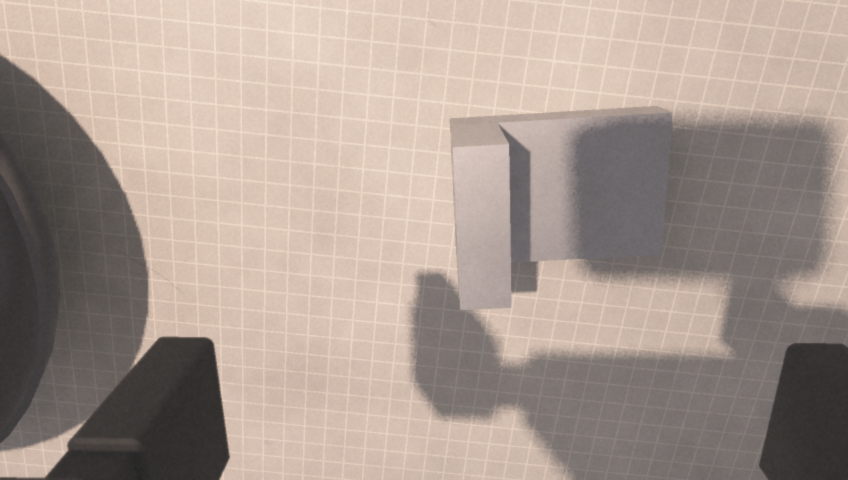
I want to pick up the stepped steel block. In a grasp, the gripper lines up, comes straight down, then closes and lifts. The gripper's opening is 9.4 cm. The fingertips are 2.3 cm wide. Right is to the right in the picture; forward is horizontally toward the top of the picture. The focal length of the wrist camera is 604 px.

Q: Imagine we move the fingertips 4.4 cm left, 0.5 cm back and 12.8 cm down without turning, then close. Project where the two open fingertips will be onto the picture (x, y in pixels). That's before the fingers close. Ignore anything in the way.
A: [222, 207] and [472, 208]

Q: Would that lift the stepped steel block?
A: No

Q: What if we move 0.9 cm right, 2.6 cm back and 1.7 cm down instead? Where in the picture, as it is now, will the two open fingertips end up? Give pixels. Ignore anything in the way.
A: [306, 457] and [749, 464]

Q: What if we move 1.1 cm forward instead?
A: [215, 345] and [783, 351]

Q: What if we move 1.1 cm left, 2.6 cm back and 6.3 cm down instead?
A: [268, 346] and [598, 349]
